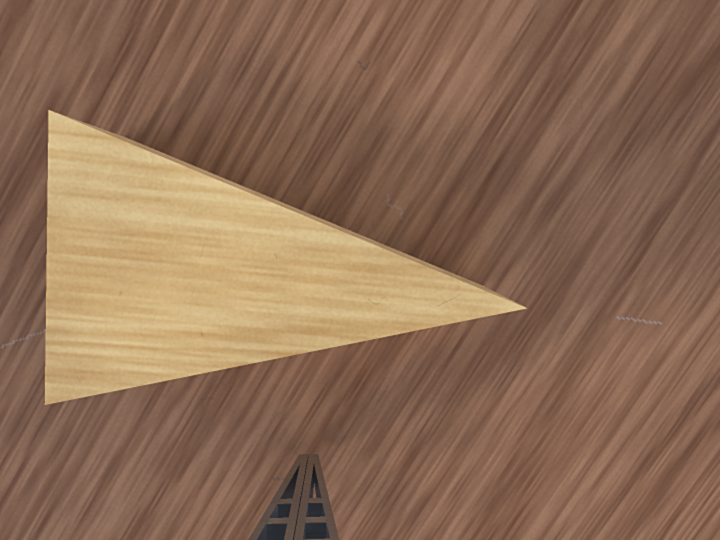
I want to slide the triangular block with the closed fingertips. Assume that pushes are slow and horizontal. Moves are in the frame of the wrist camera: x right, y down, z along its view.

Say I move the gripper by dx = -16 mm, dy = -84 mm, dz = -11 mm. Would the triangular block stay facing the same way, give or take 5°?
No.
